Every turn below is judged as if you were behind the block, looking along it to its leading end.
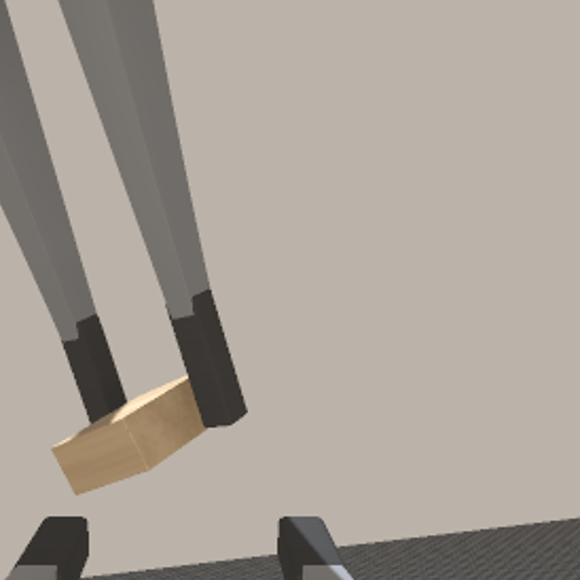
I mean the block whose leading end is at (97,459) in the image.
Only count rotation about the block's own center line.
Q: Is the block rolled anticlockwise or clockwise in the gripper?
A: clockwise
